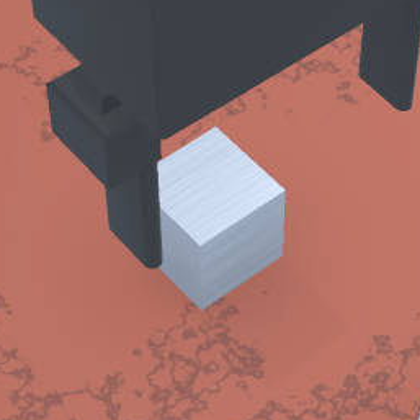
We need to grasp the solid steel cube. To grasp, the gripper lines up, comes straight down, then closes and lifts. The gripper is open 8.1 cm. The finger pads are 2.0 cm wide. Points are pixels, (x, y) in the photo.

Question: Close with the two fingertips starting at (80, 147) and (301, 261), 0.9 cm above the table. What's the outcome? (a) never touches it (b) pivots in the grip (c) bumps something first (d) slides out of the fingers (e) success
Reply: e
